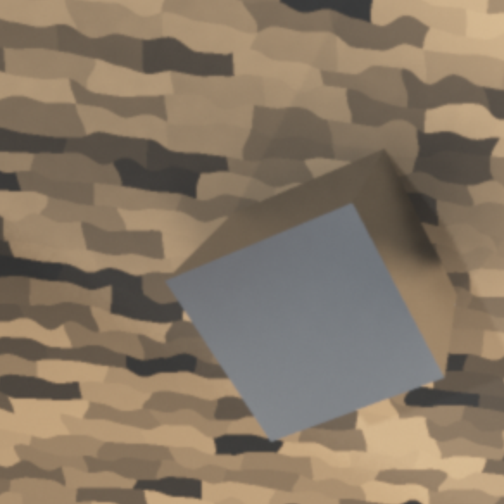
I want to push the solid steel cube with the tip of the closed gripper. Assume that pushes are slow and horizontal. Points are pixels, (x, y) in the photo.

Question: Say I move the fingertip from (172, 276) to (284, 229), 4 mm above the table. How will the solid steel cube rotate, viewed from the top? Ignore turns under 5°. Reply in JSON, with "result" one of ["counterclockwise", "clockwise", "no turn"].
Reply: {"result": "clockwise"}
